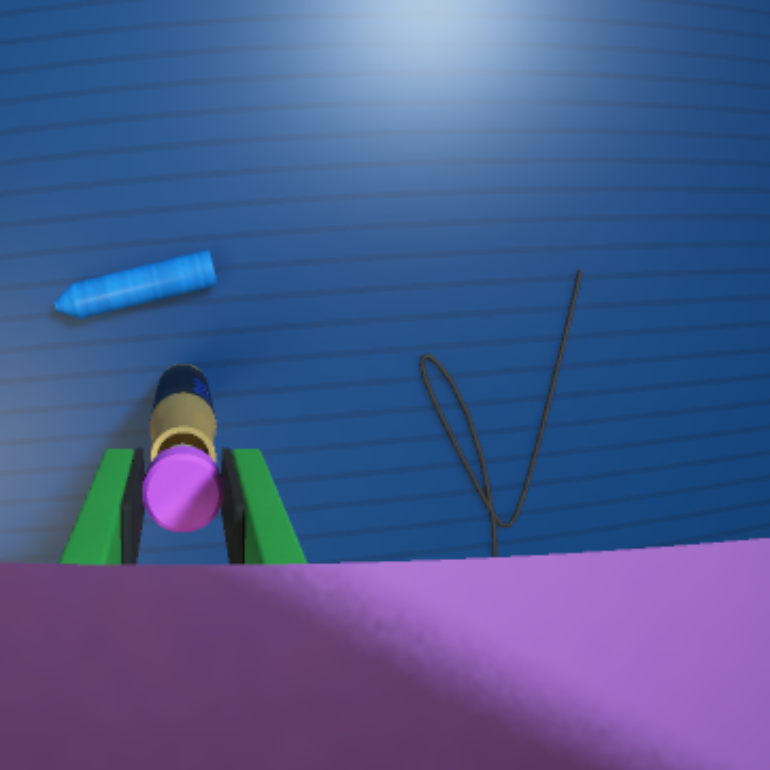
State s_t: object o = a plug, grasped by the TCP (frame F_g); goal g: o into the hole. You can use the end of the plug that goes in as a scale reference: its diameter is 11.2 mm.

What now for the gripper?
It's lined up and straight, so slide it straight in.
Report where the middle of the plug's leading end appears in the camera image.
(183,465)
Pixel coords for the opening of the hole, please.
(183,458)
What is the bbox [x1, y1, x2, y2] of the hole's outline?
[156, 432, 209, 484]
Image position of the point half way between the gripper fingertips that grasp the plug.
(182,480)
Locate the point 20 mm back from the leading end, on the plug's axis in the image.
(182,489)
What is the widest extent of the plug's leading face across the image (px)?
45 px
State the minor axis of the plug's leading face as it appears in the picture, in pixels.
43 px
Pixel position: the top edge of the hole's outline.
(183,432)
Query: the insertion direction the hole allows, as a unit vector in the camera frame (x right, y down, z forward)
[0.00, -0.15, 0.99]
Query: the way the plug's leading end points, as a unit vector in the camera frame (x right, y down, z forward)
[0.00, -0.15, 0.99]
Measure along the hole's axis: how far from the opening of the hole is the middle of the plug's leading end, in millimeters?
Hard to tell from nearly end-on: roughly 0 to 19 mm. A look from the side would settle it.
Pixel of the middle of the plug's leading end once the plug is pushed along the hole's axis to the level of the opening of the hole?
(183,458)
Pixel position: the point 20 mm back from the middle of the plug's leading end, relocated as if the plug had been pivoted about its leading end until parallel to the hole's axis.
(183,489)
